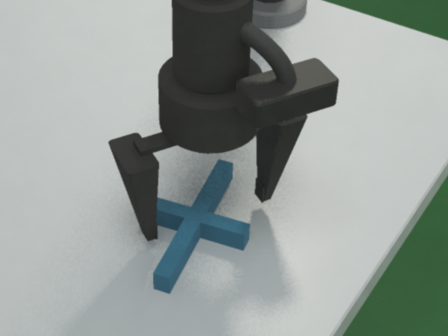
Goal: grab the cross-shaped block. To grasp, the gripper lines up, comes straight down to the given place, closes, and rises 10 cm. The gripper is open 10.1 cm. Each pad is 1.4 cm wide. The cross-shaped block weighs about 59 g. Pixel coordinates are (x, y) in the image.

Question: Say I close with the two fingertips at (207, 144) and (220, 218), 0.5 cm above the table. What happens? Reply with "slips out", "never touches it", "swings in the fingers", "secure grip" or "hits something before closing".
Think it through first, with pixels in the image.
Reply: Way in: a finger hits the cross-shaped block at (215, 214).
Answer: hits something before closing
